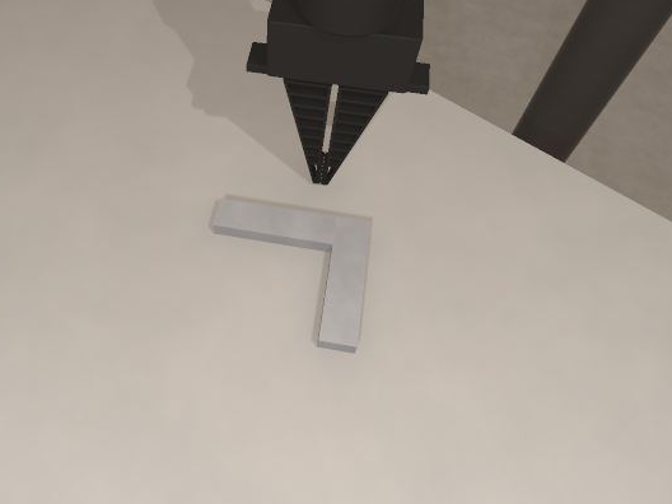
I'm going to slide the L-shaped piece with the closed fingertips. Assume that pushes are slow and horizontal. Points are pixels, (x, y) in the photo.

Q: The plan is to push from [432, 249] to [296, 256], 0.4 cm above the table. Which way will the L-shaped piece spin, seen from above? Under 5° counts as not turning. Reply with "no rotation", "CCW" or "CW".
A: no rotation
